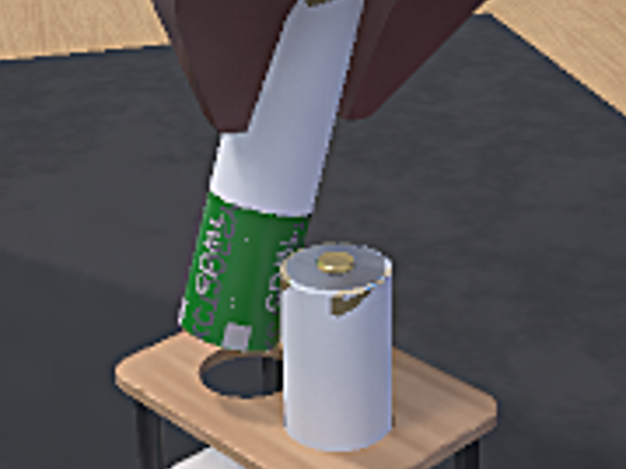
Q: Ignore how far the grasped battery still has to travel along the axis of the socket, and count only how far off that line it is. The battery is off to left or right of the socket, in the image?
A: Left
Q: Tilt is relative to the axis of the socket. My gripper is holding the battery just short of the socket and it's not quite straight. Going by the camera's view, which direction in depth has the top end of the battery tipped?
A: Away from the camera
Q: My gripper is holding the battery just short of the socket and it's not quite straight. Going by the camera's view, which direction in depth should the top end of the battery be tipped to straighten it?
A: Toward the camera
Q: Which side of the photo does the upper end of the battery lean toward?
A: The right.
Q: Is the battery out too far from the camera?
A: No
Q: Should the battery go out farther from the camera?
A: Yes
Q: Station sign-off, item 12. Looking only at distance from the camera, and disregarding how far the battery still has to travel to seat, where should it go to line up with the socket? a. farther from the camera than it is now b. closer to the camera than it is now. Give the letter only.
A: a
